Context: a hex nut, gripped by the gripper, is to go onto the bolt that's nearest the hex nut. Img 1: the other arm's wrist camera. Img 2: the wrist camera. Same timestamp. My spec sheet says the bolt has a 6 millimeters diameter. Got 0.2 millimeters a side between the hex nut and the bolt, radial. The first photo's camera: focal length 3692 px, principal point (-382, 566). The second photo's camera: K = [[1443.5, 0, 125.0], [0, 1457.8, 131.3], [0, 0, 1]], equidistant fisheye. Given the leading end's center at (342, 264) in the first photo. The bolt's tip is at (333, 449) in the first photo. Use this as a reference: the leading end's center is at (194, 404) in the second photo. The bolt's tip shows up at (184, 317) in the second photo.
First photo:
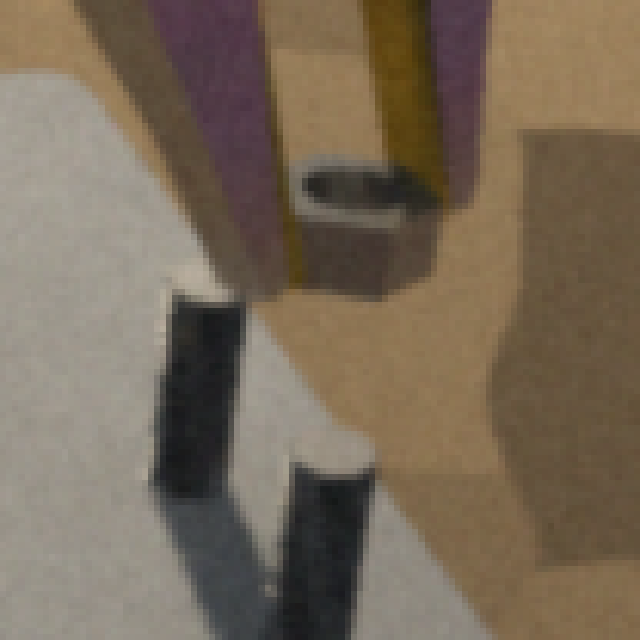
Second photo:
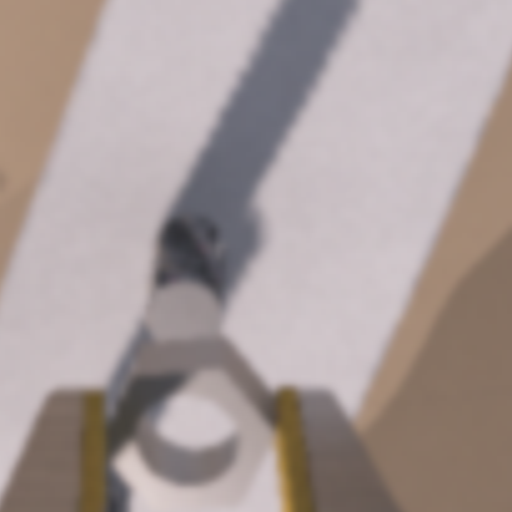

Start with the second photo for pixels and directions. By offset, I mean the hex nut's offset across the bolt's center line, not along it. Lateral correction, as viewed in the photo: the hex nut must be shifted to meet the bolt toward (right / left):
Left
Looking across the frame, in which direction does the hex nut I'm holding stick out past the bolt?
To the right.
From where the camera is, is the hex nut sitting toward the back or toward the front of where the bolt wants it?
back
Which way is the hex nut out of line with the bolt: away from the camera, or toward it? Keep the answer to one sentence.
It is out of line away from the camera.
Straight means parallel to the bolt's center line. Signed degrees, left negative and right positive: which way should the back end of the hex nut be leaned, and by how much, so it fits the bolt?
+4°
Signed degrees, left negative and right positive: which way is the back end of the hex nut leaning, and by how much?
-4°
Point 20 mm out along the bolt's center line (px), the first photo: (372, 181)
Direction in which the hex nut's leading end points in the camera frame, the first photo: [-0.03, 0.85, 0.52]
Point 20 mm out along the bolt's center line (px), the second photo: (179, 434)
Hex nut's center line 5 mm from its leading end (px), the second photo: (187, 441)
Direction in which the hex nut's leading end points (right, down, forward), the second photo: [0.13, -0.29, 0.95]
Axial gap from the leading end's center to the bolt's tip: 14.0 mm
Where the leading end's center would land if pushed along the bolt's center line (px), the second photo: (196, 326)
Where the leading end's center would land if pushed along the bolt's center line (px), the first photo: (316, 448)
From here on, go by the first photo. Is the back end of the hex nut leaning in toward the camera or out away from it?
away
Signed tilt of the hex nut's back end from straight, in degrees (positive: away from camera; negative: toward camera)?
+5°
